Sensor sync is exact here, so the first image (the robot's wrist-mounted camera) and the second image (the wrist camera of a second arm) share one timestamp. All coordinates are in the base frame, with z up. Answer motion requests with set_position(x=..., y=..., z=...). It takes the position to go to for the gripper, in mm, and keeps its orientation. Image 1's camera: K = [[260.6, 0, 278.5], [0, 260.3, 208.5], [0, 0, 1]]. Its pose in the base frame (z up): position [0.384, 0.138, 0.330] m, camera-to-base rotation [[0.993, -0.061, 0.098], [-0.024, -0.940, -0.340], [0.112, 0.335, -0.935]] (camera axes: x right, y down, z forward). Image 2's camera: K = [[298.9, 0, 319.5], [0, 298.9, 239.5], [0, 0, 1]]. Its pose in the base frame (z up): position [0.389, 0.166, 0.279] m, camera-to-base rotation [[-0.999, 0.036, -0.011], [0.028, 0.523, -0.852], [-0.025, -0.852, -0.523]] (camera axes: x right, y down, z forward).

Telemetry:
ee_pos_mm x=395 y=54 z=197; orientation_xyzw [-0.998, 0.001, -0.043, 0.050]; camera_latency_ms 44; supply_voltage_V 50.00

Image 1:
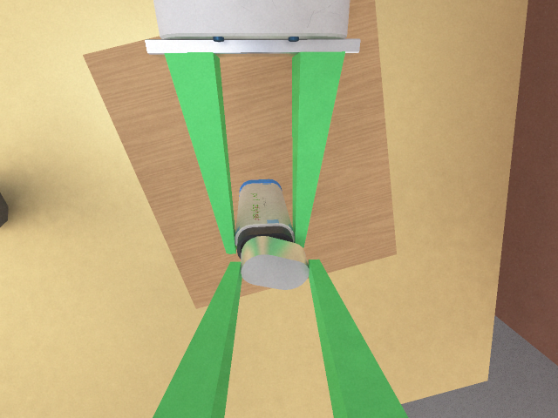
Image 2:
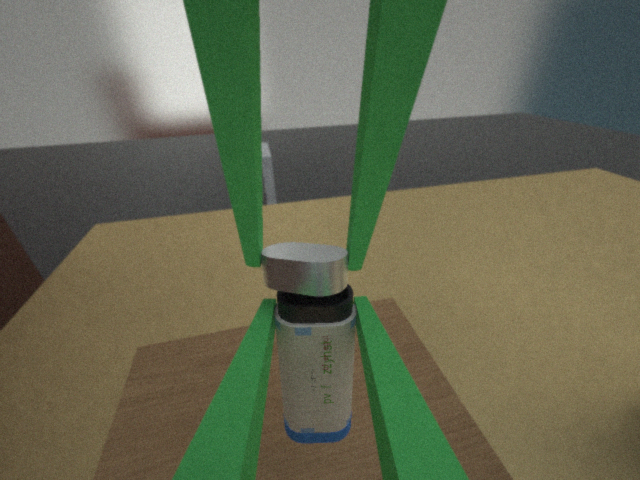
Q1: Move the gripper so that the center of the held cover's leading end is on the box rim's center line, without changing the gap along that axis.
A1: set_position(x=390, y=54, z=197)

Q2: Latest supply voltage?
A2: 50.00 V
